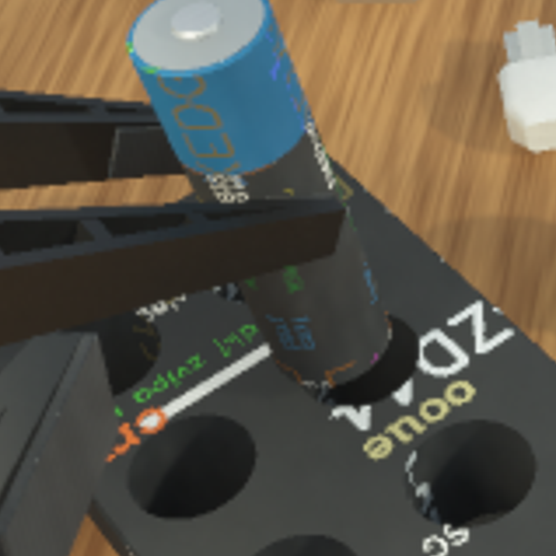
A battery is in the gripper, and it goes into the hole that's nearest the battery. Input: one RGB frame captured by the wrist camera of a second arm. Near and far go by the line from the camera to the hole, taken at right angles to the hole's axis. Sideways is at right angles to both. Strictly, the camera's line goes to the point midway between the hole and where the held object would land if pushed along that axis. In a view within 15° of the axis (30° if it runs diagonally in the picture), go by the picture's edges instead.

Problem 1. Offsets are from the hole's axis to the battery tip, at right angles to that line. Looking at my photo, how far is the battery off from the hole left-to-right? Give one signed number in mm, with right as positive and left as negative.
-3 mm

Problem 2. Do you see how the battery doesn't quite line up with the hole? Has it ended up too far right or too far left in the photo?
It's ended up too far left.

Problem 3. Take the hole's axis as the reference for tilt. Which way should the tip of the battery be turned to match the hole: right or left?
Left
